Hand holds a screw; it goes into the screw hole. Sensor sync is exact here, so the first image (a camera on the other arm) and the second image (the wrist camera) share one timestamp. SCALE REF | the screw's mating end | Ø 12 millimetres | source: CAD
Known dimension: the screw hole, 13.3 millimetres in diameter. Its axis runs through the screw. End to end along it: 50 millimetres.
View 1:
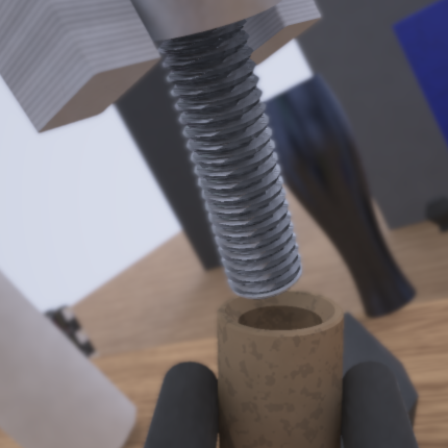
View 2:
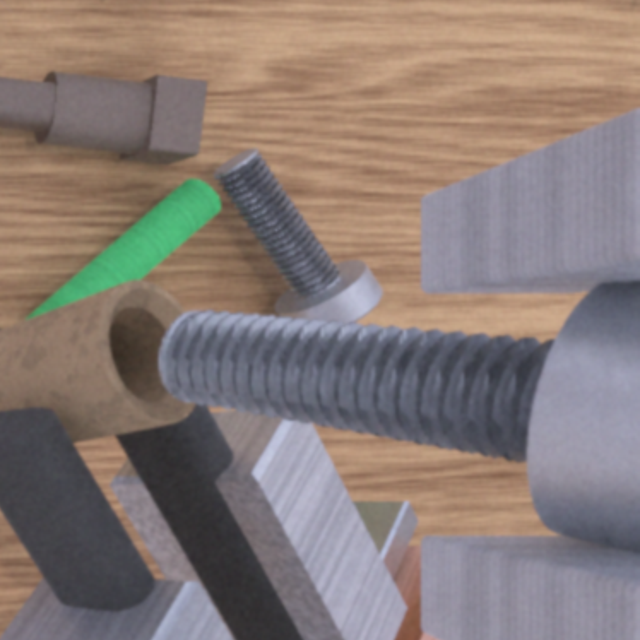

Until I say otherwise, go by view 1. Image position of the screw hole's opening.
(280, 308)
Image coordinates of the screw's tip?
(266, 277)
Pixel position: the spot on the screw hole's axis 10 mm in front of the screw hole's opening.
(280, 247)
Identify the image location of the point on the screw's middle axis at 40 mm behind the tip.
(197, 18)
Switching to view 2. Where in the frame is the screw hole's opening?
(155, 350)
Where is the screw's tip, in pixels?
(188, 355)
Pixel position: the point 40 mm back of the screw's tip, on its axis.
(588, 408)
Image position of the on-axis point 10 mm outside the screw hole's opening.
(223, 330)
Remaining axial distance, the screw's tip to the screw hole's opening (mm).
5 mm
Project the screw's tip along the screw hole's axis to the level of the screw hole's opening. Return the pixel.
(152, 364)
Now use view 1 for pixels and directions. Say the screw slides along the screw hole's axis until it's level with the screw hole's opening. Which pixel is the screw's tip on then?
(266, 310)
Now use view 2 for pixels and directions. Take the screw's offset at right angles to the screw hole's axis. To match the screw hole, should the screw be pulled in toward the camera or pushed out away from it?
Pushed out
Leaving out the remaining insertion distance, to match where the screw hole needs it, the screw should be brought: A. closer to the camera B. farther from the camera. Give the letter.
B
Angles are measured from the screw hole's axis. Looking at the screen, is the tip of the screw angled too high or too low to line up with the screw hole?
Too high
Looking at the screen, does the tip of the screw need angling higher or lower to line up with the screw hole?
Lower
